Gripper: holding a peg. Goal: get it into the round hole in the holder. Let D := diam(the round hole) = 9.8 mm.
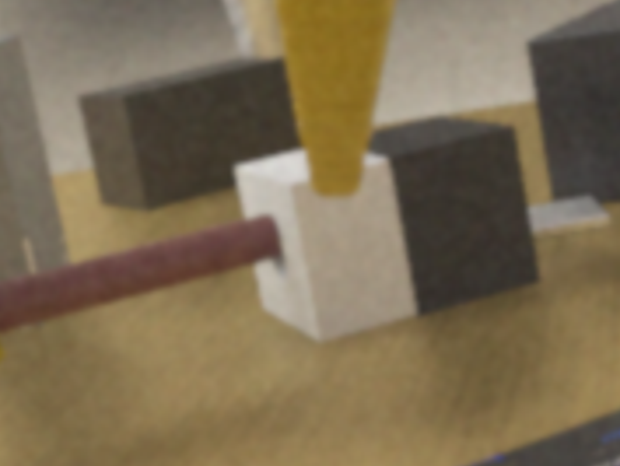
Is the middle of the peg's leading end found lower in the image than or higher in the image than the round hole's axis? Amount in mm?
3 mm higher
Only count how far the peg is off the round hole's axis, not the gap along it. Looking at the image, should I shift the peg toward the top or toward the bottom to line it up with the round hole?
Shift it toward the bottom of the image.
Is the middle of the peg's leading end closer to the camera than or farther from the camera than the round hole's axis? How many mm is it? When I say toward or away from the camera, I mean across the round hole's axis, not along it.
Hard to tell from this view: probably between 5 mm closer and 5 mm farther. A closer look or another angle would help.
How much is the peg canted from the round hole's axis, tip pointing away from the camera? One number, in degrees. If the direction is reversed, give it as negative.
+5.8
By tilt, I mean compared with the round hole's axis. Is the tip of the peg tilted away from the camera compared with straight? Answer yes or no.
yes
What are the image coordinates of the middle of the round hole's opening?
x=276, y=252
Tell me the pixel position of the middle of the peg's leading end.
x=272, y=235
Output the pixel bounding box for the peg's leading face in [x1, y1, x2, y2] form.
[262, 212, 282, 258]
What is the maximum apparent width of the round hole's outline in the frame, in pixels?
54
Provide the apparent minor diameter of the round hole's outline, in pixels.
15
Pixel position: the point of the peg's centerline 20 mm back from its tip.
x=168, y=263
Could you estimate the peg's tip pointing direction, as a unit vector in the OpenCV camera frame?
[0.88, -0.23, 0.41]
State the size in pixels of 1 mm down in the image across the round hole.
5.6
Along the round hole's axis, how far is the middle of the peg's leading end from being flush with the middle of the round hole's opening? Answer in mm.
1 mm
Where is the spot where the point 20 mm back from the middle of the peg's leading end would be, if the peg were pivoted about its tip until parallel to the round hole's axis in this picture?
x=165, y=263
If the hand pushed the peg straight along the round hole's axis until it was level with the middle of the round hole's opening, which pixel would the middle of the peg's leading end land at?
x=275, y=234
